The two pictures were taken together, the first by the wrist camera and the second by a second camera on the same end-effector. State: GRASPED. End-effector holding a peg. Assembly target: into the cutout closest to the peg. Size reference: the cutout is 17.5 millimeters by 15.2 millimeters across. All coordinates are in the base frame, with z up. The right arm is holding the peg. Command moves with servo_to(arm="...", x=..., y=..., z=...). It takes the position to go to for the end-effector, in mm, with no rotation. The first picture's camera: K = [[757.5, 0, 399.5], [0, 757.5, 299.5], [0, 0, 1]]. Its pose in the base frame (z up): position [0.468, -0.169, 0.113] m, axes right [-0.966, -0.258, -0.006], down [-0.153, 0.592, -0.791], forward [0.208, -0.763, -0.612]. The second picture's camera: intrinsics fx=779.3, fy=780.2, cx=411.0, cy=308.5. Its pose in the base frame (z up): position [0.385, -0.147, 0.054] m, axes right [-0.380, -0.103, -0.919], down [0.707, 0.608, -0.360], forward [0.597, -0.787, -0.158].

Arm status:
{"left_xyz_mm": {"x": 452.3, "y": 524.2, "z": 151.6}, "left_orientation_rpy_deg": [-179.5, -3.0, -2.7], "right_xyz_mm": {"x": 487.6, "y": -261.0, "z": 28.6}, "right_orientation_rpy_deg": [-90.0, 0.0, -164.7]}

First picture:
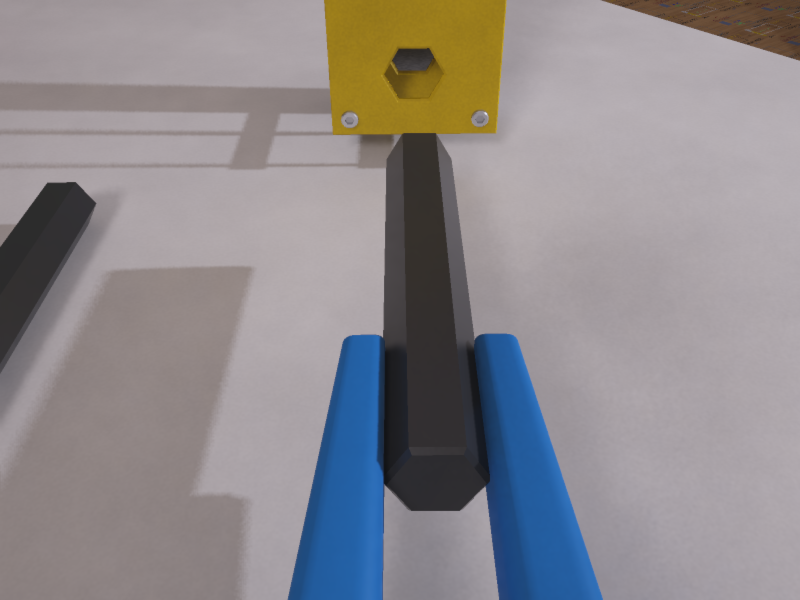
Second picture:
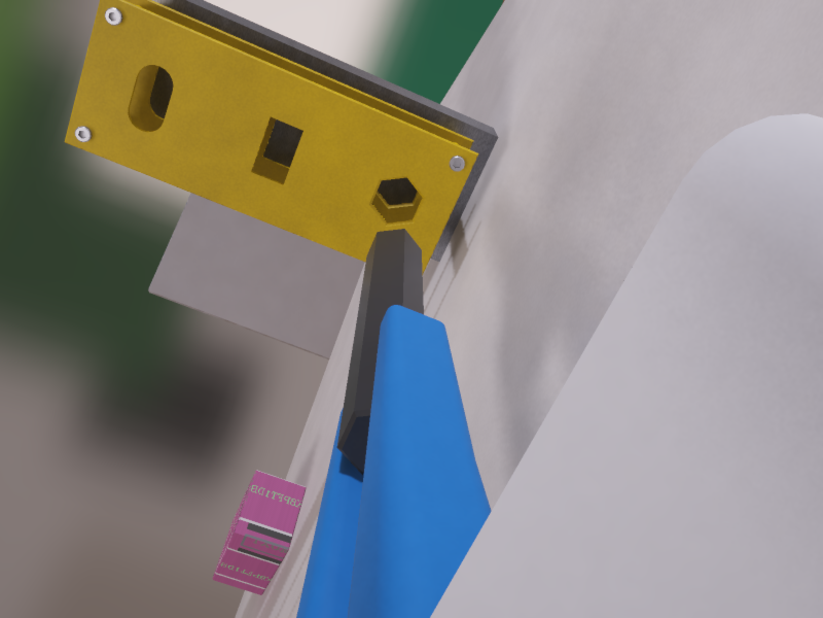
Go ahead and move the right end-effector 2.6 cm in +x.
servo_to(arm="right", x=513.6, y=-261.0, z=28.6)
